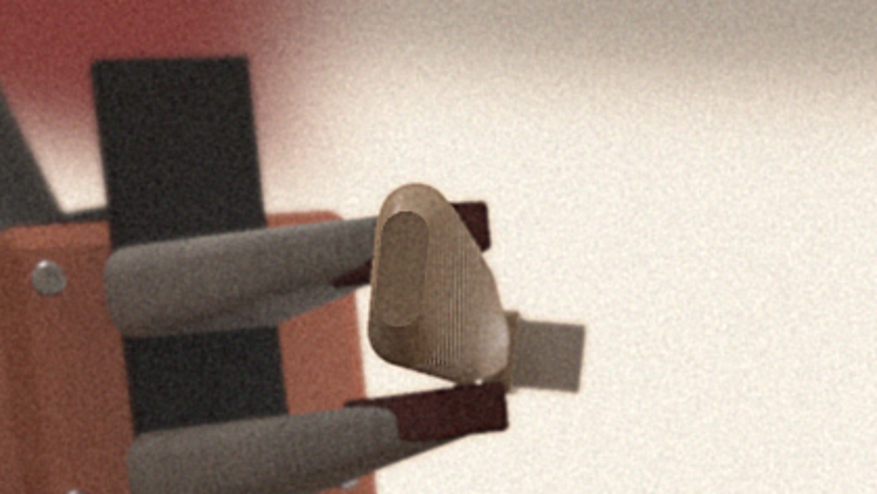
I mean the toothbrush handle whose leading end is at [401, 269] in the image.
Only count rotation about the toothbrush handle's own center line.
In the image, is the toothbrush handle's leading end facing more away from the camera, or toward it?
toward
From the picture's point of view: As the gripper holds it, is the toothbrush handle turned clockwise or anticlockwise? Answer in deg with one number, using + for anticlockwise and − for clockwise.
-12
